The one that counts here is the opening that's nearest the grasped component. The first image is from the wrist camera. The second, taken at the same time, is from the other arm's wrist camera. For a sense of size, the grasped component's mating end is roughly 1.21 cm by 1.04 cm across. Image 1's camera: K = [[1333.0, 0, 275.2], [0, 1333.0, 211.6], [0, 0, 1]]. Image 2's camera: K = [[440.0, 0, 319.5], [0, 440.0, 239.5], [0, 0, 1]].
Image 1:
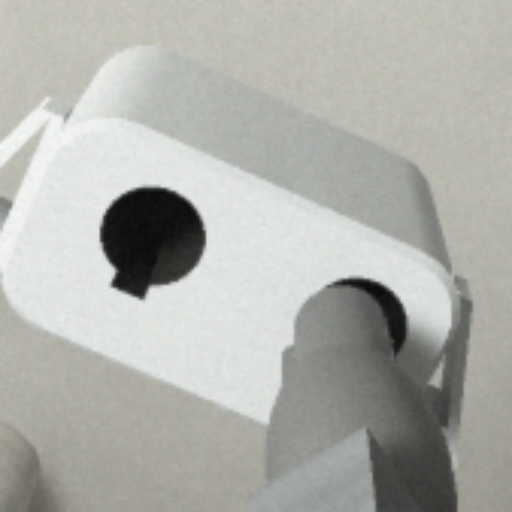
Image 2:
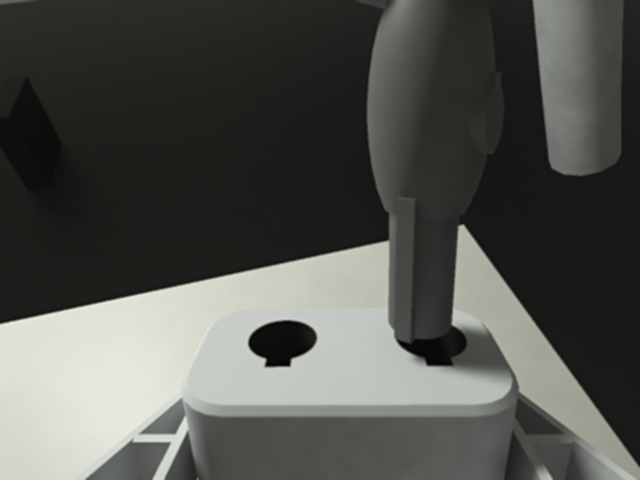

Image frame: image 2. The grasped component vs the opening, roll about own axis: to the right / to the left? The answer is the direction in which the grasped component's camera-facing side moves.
left
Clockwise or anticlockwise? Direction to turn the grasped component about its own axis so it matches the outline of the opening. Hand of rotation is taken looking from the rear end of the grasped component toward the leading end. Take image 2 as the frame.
anticlockwise
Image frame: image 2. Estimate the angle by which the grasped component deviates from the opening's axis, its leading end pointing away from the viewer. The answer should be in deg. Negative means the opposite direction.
-3.8
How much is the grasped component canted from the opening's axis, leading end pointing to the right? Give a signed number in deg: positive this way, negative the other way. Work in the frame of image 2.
+1.0
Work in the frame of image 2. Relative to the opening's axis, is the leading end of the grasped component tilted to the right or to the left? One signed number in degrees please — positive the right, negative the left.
+1.0
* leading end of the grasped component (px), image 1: (340, 328)
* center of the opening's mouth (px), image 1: (355, 325)
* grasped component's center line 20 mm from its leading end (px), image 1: (350, 401)
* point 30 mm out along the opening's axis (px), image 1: (365, 459)
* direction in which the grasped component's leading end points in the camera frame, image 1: [0.00, -0.27, 0.96]
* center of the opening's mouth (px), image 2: (430, 337)
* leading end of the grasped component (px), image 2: (419, 323)
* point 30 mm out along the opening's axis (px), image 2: (443, 160)
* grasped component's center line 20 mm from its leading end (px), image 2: (424, 206)
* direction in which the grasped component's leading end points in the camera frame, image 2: [0.03, 0.95, 0.31]
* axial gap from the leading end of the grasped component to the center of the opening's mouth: 2.8 mm
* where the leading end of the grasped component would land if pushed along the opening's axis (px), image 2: (418, 337)
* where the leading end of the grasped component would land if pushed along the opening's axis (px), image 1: (339, 318)
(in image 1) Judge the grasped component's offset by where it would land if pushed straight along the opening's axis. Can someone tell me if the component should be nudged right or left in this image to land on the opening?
It should be nudged right.
